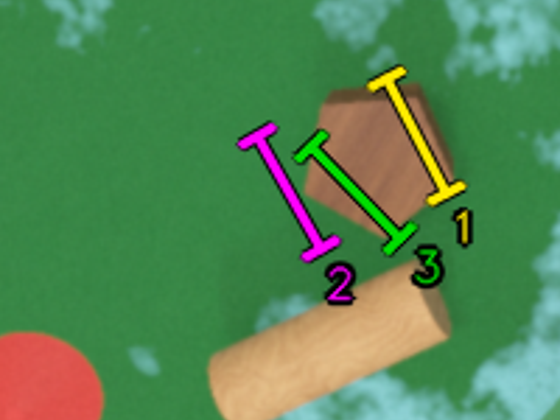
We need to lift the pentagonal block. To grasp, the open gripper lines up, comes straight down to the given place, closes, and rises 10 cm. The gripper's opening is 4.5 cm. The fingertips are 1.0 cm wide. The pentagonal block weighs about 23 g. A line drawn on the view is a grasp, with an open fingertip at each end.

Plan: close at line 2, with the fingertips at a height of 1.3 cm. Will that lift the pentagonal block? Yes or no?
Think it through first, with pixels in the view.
Open fingertips: (257, 136) and (320, 248)
Way in: clear.
Between the pads: nothing. They close 0.2 cm to the side of it.
Answer: No
